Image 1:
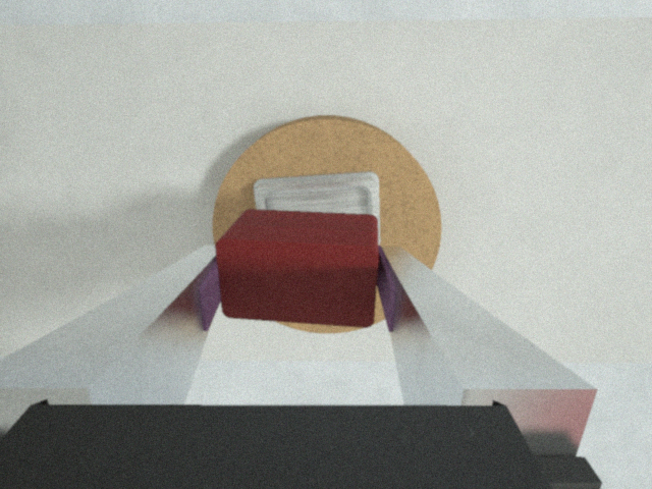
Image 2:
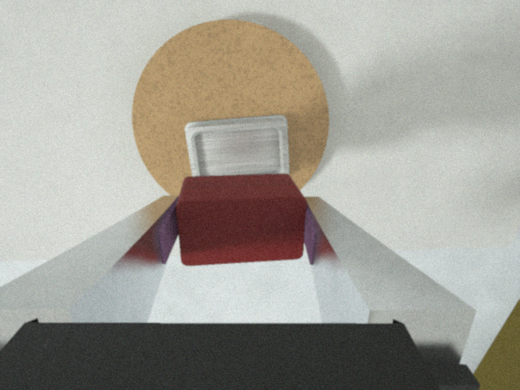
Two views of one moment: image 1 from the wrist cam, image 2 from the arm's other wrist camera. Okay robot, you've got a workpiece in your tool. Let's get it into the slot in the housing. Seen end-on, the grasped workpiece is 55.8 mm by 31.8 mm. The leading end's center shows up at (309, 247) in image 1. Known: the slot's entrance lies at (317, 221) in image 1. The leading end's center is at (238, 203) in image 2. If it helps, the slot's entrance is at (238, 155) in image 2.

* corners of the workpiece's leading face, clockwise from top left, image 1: (243, 209), (377, 215), (373, 283), (248, 275)
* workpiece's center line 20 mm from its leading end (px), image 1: (301, 268)
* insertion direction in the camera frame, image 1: [0.02, -0.38, 0.92]
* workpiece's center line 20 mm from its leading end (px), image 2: (241, 219)
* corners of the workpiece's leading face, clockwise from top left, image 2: (183, 177), (290, 173), (287, 226), (187, 231)
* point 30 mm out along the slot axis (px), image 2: (237, 168)
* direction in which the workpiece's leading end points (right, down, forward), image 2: [-0.13, -0.36, 0.92]
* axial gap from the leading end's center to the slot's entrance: 59.8 mm
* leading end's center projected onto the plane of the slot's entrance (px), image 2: (240, 168)
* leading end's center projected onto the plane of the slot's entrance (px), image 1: (315, 204)
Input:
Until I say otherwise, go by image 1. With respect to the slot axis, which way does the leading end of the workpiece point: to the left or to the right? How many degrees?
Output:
5° right
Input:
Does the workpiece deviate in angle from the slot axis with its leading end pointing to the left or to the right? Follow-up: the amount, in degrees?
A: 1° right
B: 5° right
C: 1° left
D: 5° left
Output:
B
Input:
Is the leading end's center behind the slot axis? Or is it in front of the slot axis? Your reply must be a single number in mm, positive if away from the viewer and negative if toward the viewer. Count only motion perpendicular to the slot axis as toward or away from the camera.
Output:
-9.3
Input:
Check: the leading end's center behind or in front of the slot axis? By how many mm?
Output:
9.3 mm in front
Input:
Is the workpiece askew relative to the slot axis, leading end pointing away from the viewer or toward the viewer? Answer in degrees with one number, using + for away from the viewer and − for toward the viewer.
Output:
-1
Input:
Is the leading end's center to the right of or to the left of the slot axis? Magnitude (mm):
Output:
2.2 mm left
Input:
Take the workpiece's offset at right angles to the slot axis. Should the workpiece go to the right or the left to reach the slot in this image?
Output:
The right
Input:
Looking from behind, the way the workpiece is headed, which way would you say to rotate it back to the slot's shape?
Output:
Counterclockwise.
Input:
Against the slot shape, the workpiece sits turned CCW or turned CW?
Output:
CW
